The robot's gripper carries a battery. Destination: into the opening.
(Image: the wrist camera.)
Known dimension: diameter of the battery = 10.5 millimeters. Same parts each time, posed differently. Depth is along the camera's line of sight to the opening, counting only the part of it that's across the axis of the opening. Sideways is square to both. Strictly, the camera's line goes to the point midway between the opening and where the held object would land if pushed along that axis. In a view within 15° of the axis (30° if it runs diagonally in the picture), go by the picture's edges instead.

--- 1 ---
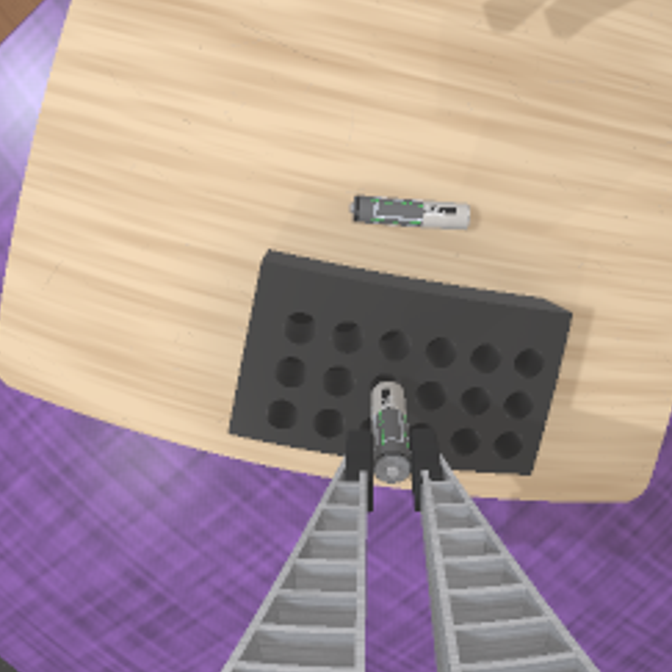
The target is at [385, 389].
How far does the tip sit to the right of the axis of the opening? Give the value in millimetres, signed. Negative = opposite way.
0
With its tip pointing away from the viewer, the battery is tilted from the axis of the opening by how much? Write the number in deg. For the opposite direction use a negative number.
-8
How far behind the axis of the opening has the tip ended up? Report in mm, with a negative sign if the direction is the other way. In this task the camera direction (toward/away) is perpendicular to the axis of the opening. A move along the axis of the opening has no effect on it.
-1

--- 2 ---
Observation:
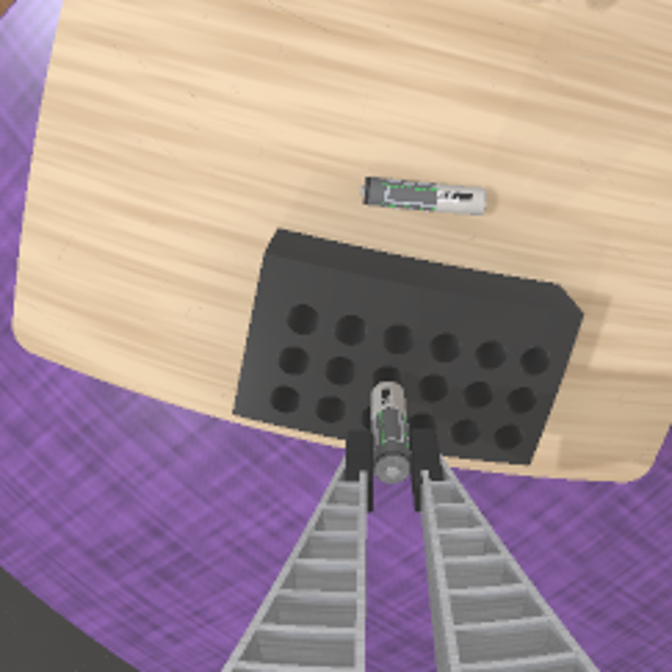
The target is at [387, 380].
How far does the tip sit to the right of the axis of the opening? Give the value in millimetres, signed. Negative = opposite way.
0
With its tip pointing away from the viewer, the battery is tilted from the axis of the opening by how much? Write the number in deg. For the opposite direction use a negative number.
0
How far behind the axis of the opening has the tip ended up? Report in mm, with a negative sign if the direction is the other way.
0

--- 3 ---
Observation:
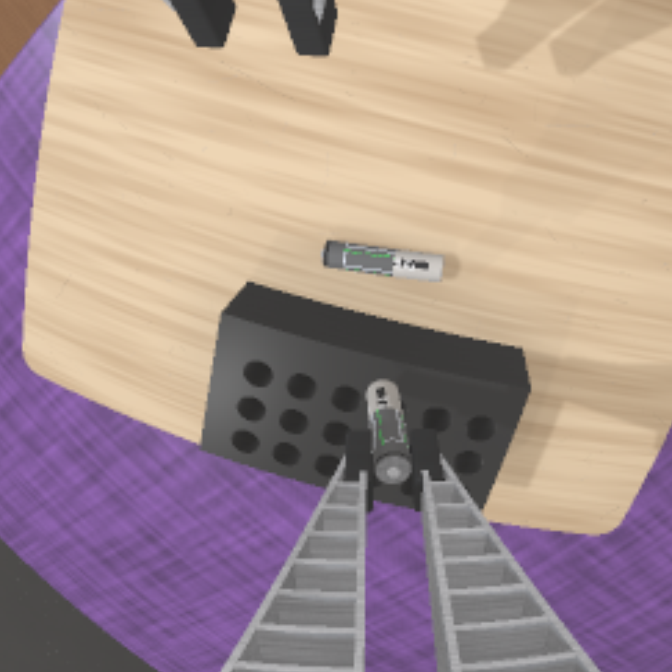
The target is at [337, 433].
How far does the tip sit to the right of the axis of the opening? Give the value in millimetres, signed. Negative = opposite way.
11
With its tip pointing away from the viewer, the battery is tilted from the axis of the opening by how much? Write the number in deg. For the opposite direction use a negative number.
3
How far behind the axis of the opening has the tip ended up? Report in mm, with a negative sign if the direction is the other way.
-30

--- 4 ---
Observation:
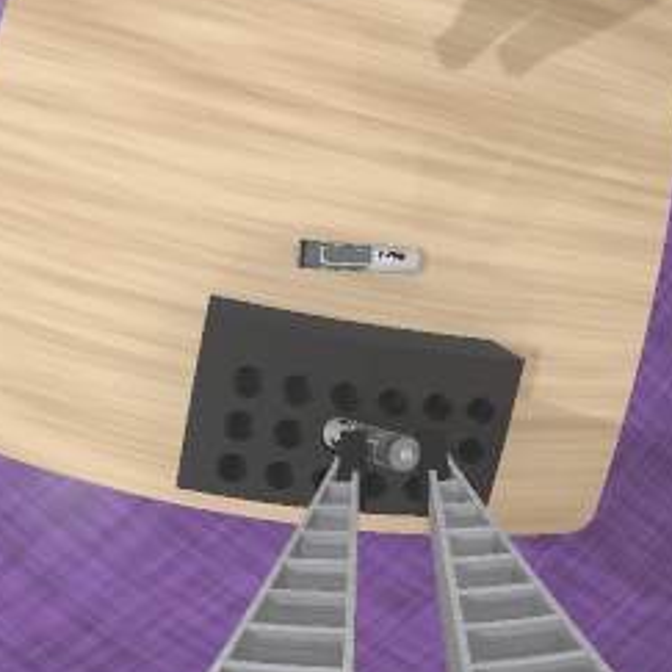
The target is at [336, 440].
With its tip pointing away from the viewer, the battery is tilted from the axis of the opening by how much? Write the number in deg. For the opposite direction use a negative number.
7
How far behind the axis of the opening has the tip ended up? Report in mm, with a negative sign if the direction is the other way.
-5

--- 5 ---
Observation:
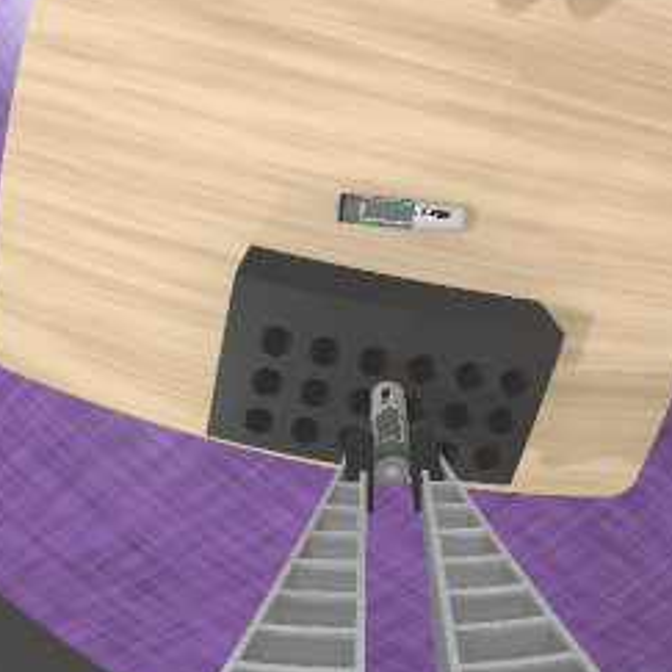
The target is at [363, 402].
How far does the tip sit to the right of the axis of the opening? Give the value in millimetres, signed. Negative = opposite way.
8
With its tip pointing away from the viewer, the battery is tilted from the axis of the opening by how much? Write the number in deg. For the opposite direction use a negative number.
1
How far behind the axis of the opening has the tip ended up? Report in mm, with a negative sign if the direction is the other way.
-4

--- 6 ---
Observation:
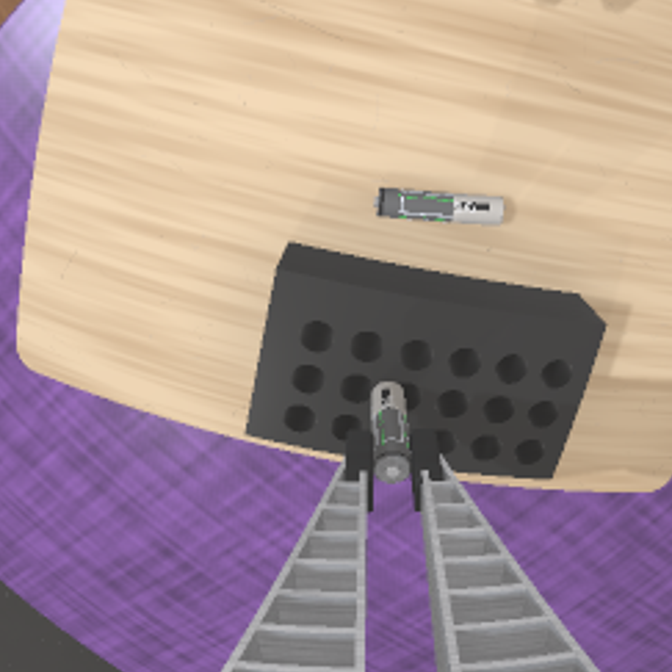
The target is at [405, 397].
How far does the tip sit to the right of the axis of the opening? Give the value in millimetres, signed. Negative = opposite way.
-6
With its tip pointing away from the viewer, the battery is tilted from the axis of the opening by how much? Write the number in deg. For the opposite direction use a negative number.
-1
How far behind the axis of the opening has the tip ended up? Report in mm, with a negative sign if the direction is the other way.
-2

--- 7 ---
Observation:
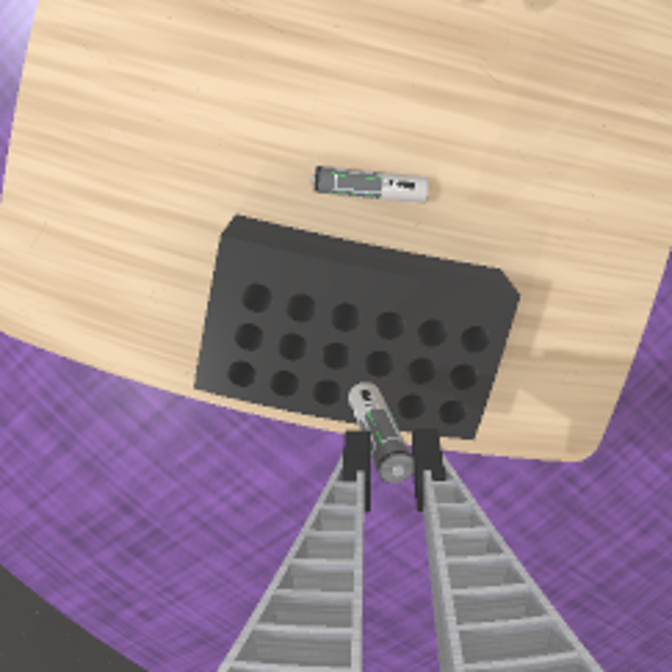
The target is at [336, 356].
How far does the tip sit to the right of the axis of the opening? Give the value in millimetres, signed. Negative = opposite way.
9
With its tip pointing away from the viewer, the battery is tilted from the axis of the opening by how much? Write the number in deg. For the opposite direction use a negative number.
0
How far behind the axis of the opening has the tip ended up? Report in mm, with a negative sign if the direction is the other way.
1

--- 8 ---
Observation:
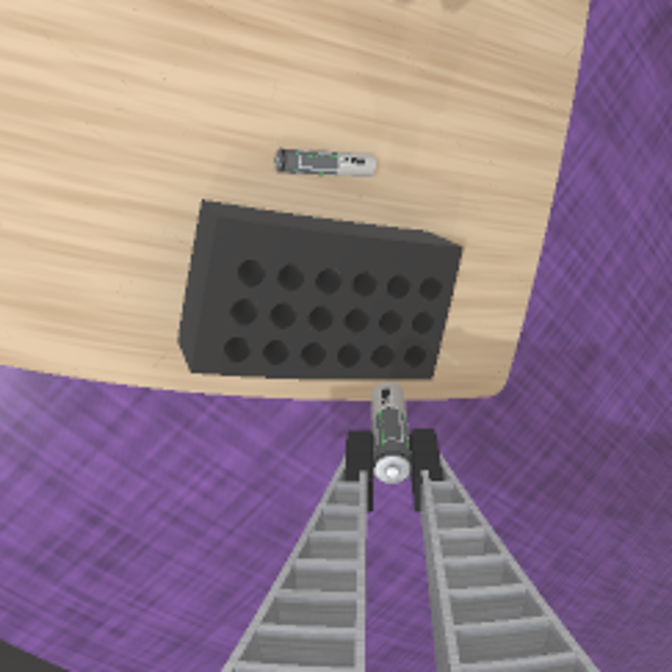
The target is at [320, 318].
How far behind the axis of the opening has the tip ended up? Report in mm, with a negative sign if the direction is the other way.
4
